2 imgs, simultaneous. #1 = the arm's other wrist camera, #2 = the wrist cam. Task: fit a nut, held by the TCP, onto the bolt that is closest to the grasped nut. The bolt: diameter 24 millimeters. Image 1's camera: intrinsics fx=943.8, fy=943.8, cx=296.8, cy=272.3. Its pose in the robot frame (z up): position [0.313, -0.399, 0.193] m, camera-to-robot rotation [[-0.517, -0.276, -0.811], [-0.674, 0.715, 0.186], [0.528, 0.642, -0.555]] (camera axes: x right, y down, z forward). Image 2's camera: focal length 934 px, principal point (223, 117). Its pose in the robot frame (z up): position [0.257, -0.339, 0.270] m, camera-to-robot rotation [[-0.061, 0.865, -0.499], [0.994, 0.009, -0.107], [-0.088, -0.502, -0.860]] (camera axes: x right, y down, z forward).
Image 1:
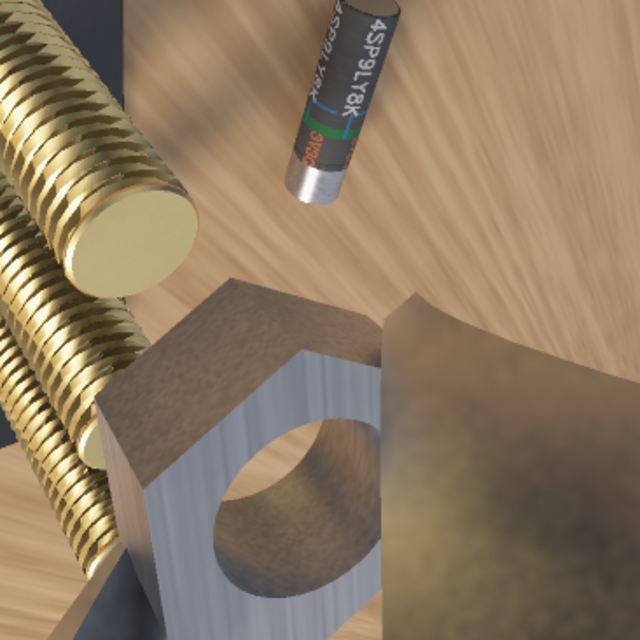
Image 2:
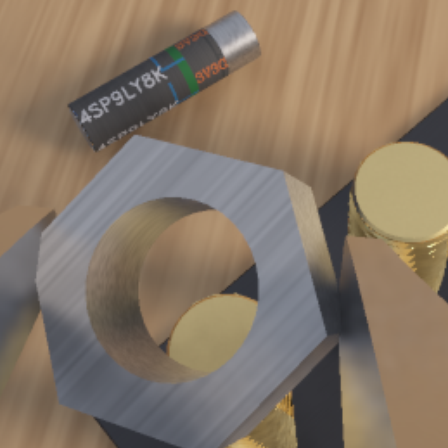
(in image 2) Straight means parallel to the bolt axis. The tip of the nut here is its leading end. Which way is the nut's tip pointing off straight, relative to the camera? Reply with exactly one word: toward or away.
away
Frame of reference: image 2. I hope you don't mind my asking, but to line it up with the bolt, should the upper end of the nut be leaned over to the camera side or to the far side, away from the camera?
Far side
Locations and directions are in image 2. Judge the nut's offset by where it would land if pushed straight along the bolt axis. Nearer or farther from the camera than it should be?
nearer
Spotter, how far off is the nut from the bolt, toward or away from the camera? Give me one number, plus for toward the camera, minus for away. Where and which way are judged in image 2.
+2 mm
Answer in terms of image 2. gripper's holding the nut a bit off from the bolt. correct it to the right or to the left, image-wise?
to the left
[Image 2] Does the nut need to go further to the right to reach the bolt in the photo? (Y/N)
N
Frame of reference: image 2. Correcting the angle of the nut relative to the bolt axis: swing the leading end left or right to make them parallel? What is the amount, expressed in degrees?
Left, 15.9°
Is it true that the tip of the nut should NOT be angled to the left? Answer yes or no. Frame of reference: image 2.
no
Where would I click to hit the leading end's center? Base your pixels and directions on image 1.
(243, 422)
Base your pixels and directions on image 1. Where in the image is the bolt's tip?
(136, 246)
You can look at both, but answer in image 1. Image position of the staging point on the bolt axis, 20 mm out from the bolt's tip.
(195, 331)
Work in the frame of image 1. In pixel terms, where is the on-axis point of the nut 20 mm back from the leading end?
(310, 508)
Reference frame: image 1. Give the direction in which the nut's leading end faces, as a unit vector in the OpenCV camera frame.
[-0.44, -0.38, 0.82]
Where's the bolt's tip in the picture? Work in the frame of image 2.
(225, 350)
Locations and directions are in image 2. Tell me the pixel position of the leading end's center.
(212, 289)
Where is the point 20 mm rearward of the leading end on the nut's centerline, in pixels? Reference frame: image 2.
(170, 288)
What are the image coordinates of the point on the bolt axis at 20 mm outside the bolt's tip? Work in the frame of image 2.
(215, 317)
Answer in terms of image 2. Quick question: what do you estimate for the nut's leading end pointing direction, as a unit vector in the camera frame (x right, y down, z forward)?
[0.28, 0.18, 0.94]
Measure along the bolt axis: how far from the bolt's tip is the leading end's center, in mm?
37 mm
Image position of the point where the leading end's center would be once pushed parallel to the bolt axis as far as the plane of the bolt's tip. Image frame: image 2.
(231, 357)
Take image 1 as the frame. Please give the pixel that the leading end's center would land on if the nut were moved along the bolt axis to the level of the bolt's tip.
(126, 249)
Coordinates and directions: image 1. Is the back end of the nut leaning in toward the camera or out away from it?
toward
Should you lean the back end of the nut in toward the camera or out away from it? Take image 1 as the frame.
away
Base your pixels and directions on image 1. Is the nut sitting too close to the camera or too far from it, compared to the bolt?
Too close
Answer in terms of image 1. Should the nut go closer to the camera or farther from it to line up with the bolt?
Farther
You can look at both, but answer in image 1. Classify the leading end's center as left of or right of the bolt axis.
Left
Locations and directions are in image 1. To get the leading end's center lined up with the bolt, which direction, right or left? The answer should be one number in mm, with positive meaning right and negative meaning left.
+2
